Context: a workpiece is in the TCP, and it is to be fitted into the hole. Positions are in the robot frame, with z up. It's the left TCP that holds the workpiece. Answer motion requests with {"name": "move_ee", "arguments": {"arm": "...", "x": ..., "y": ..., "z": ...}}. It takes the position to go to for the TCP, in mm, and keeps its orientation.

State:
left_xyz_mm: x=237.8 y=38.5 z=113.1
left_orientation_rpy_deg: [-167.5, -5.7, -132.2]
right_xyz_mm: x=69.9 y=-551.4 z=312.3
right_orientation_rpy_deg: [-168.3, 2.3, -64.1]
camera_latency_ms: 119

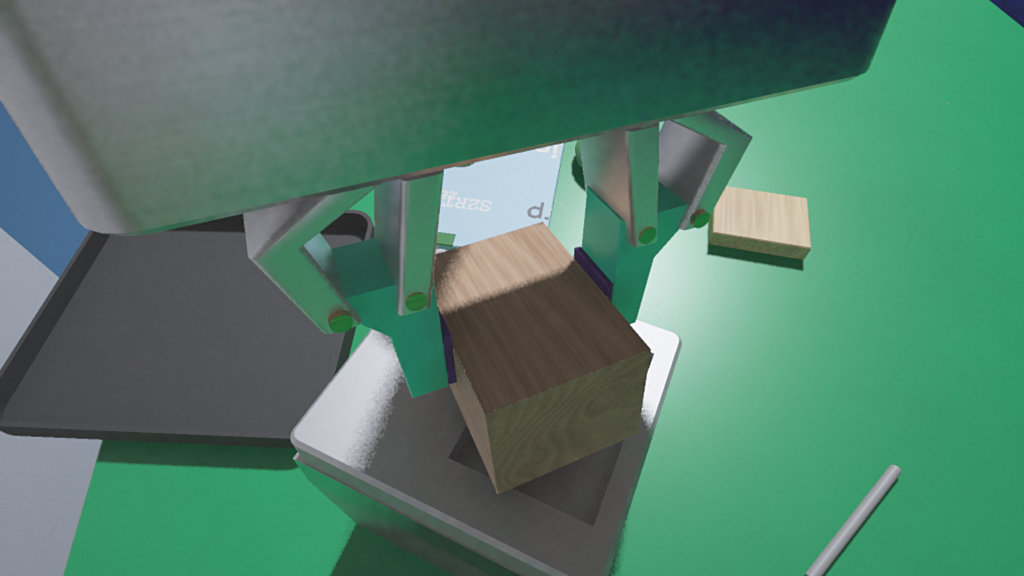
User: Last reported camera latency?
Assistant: 119 ms

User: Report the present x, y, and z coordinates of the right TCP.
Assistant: x=69.9 y=-551.4 z=312.3

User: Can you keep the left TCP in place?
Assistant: {"name": "move_ee", "arguments": {"arm": "left", "x": 237.8, "y": 38.5, "z": 113.1}}
